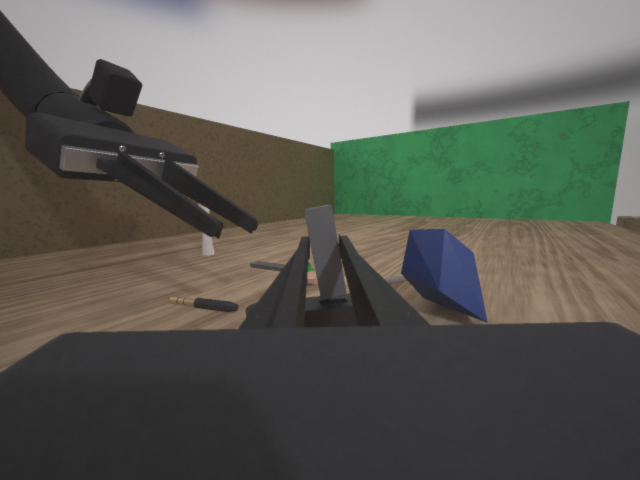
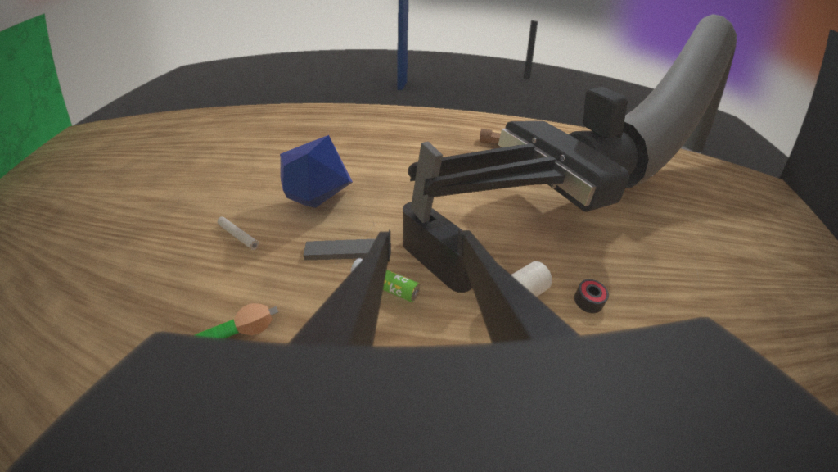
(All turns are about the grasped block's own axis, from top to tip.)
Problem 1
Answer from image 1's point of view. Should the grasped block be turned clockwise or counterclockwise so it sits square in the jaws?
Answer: clockwise
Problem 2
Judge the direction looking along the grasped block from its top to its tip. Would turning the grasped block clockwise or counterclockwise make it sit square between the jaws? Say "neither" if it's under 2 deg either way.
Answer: clockwise
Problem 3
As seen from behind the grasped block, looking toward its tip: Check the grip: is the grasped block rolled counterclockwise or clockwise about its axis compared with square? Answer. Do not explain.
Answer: counterclockwise
